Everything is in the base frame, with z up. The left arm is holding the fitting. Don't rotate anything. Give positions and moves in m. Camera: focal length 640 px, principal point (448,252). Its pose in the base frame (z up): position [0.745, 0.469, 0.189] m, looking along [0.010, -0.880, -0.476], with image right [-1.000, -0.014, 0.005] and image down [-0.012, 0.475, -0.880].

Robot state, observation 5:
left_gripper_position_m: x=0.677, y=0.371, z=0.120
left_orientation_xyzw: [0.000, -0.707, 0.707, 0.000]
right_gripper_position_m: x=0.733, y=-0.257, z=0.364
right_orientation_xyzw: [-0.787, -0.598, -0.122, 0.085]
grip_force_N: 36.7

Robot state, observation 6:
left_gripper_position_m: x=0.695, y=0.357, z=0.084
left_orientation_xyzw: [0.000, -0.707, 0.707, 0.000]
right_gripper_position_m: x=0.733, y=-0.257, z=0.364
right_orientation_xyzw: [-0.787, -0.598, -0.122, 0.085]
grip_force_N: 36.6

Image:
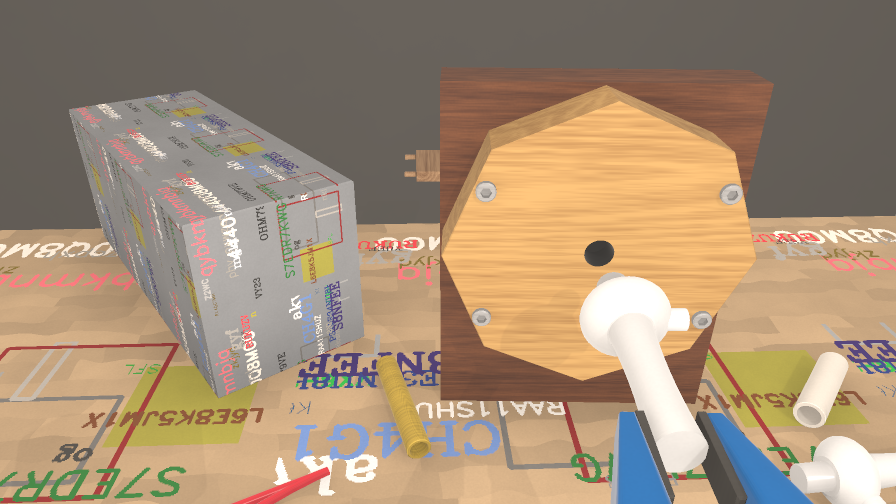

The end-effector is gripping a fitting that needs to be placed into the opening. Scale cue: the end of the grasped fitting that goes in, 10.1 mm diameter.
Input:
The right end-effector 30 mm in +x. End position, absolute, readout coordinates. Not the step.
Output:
x=0.763, y=-0.257, z=0.364

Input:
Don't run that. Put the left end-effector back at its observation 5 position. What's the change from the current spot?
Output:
x=-0.018, y=0.014, z=0.036

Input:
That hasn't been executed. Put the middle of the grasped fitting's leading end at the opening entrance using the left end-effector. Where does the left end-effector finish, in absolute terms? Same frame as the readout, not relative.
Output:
x=0.695, y=0.336, z=0.084
